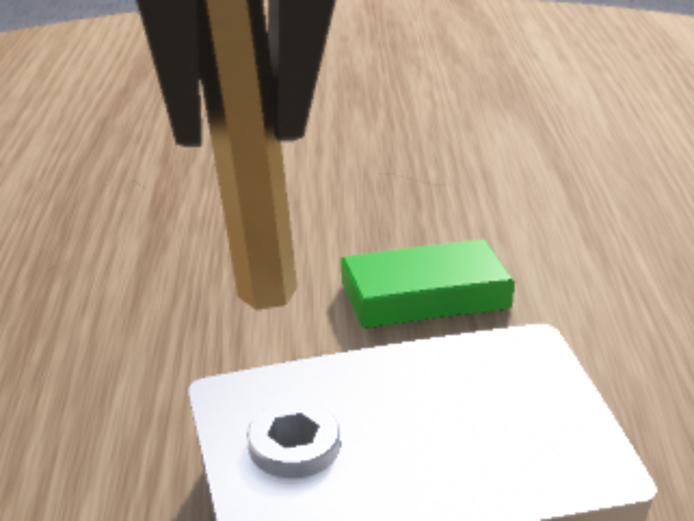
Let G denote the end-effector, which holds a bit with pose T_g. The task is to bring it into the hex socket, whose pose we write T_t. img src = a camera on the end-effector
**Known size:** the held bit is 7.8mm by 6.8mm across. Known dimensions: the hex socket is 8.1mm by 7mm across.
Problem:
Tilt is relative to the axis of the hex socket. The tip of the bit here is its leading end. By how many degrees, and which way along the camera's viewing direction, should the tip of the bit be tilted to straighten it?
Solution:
2° toward the camera

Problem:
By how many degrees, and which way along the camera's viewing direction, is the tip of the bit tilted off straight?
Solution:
2° away from the camera

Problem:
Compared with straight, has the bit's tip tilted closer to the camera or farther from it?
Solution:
Farther from the camera.

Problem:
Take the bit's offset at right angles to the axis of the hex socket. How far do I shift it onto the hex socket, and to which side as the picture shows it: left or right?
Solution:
1.8 mm to the right

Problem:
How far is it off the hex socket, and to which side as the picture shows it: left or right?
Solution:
1.8 mm to the left

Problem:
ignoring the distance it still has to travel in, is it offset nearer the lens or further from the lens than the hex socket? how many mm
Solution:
further from the lens, 1.1 mm

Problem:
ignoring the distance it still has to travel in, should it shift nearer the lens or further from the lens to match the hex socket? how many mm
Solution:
nearer the lens, 1.1 mm
